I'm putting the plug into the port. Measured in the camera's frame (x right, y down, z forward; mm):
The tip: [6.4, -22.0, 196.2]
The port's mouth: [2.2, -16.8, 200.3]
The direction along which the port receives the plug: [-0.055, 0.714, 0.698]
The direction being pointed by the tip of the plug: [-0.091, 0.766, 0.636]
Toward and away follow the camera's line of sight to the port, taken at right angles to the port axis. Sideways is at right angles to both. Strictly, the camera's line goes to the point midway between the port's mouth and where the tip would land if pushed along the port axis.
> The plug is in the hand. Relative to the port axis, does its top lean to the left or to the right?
Right

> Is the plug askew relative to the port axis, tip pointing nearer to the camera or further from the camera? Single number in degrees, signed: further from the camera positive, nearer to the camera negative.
-5

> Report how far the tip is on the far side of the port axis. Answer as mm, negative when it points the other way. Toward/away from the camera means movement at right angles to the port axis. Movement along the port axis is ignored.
1.0

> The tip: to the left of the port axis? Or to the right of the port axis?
Right
